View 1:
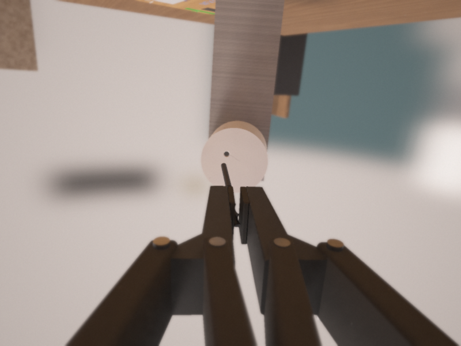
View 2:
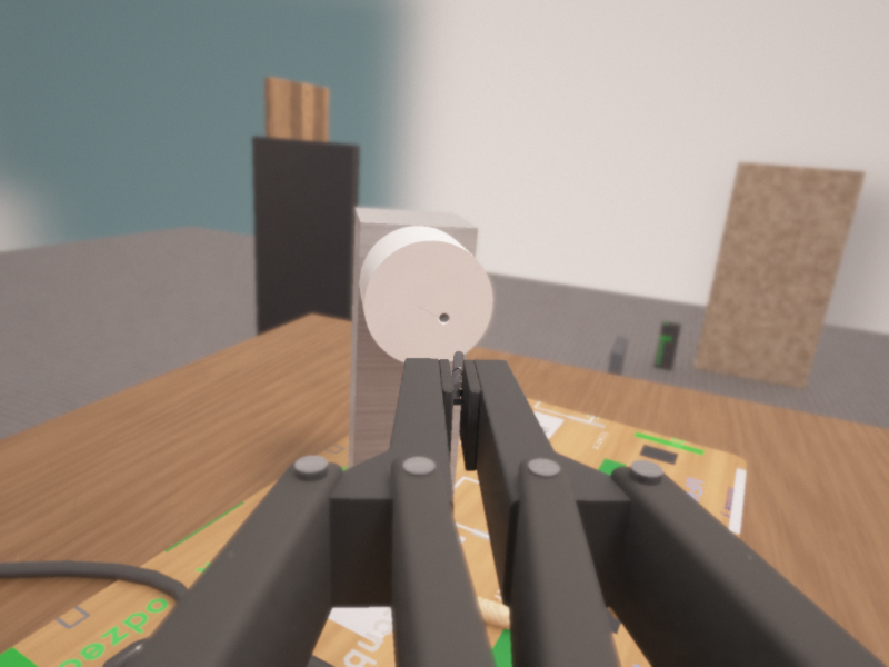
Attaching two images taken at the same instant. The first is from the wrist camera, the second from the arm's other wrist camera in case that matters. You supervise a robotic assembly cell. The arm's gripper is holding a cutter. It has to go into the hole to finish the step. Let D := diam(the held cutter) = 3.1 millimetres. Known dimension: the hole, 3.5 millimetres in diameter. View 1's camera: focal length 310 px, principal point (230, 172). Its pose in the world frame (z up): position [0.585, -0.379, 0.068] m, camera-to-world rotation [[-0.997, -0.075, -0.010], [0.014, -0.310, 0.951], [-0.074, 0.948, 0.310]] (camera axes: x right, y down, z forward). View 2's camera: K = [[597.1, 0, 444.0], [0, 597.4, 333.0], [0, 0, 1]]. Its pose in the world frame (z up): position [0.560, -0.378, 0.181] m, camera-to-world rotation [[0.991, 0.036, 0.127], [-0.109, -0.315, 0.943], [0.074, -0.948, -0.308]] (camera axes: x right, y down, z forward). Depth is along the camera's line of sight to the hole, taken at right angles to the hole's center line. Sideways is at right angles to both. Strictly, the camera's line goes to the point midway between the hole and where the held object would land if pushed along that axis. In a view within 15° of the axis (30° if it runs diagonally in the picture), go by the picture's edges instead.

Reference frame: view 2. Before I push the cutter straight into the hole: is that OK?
Not yet. Tilt the cutter's back end 5° right and 16° away from the camera, pivoting on its leading end. Shift the cutter 2.2 mm right and 0.7 mm towards the camera. Then slide it straight in.
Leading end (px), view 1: (223, 165)
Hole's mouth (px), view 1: (226, 154)
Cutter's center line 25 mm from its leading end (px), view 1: (228, 187)
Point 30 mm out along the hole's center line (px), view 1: (221, 166)
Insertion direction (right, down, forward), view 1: [0.09, -0.30, 0.95]
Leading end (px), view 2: (458, 355)
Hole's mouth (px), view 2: (444, 318)
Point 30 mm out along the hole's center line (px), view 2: (462, 347)
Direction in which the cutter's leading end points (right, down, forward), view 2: [0.03, -0.14, 0.99]
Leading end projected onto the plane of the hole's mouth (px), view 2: (439, 323)
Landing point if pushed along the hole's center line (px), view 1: (228, 151)

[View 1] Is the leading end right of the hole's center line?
Yes

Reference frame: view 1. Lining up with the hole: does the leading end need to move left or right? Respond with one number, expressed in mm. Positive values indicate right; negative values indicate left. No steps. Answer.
-0.8

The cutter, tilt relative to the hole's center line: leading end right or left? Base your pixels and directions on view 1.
Left

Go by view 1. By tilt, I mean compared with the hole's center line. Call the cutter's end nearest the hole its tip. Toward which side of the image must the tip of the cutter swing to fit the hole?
Right

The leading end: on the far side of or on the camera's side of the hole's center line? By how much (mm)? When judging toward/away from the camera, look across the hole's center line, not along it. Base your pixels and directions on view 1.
2.1 mm to the camera's side

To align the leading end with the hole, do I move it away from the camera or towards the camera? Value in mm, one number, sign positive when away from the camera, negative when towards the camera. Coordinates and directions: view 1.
2.1
